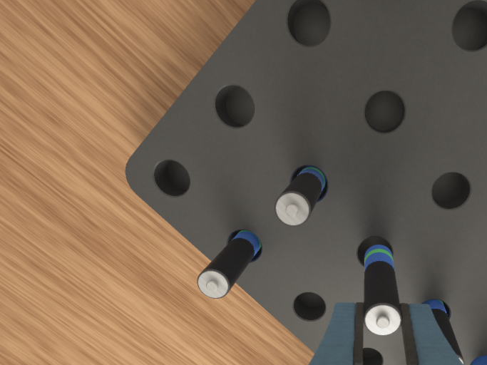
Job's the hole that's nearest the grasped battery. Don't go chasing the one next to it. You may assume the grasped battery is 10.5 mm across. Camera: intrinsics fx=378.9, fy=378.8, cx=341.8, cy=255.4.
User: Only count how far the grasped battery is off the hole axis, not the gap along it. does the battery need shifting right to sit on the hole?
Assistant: no
